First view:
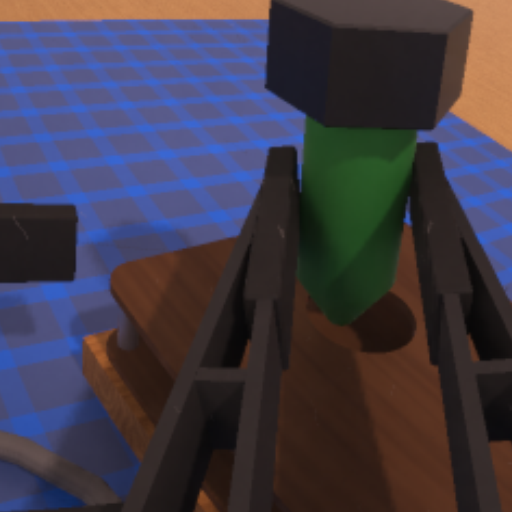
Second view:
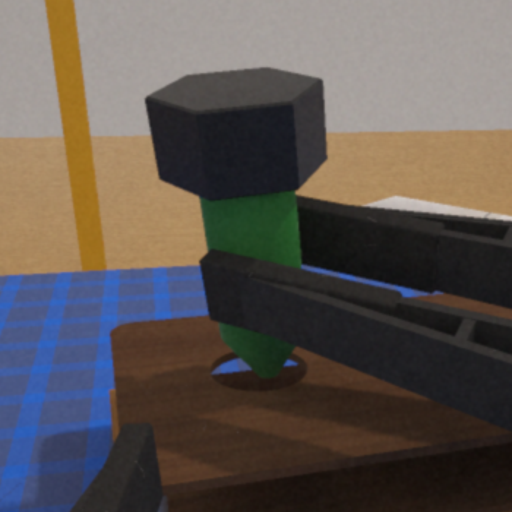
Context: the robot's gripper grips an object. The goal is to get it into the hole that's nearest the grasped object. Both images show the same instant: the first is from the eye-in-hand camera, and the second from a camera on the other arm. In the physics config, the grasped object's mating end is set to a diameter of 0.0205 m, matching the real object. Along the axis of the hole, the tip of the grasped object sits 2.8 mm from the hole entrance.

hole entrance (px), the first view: (361, 314)
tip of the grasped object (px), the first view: (340, 317)
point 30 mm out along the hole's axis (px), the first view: (398, 201)
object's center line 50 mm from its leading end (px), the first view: (364, 98)
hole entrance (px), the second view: (259, 368)
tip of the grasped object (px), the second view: (268, 371)
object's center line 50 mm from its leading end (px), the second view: (245, 174)
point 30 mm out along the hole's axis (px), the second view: (255, 256)
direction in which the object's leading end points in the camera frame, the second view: [0.05, 0.82, 0.57]
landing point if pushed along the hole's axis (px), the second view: (268, 381)
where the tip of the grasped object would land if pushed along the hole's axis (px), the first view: (337, 326)
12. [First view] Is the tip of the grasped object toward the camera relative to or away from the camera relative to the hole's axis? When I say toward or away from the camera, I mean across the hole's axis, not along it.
toward
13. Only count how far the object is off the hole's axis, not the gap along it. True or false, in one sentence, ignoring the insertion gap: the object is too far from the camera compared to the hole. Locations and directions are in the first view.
False, it is not too far from the camera.
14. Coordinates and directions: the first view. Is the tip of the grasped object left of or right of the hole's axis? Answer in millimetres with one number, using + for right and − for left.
-4.2
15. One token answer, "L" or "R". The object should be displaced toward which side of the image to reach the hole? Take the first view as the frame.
R
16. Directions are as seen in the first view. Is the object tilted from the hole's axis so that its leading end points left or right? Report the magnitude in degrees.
right, 8°
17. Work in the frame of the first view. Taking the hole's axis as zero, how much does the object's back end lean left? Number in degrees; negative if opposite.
8
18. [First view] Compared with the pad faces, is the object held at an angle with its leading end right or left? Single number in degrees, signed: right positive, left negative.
-7
